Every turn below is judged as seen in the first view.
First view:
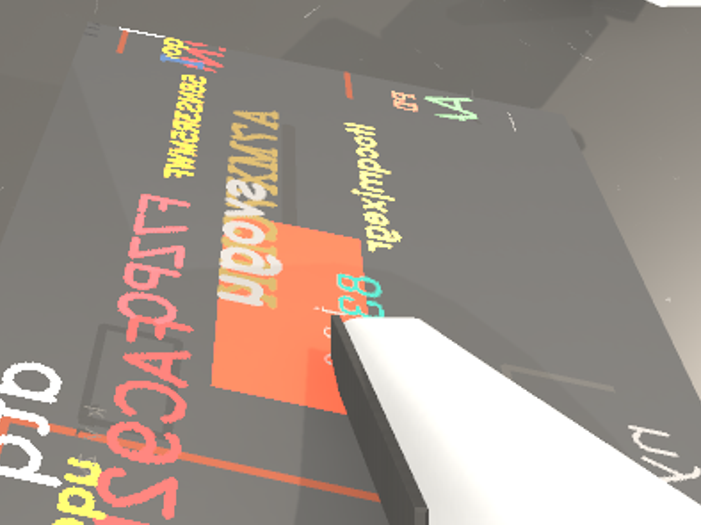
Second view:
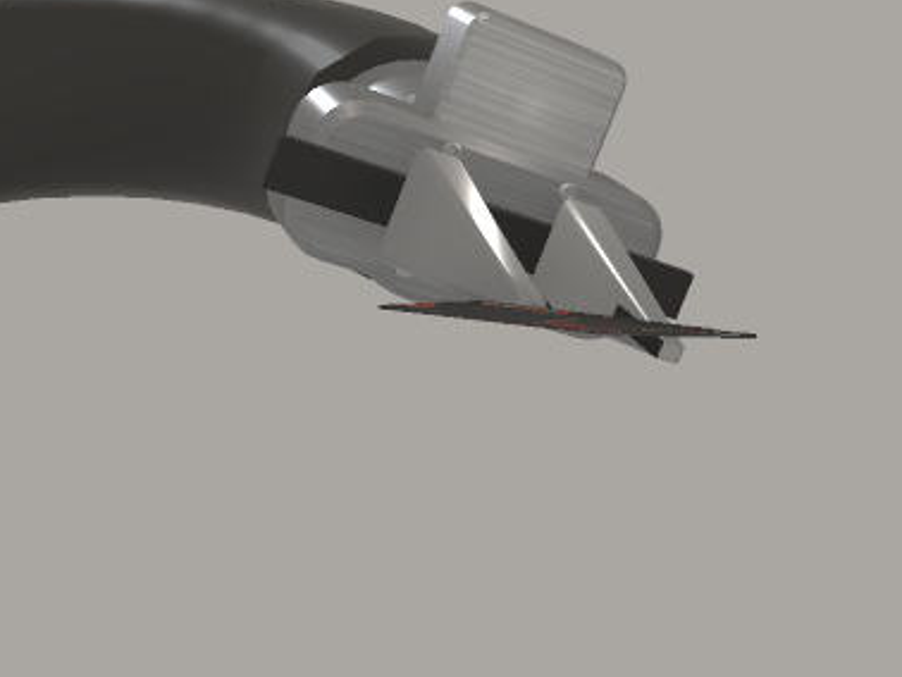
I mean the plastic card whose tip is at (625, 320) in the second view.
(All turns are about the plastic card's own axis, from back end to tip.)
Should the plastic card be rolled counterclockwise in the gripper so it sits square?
yes
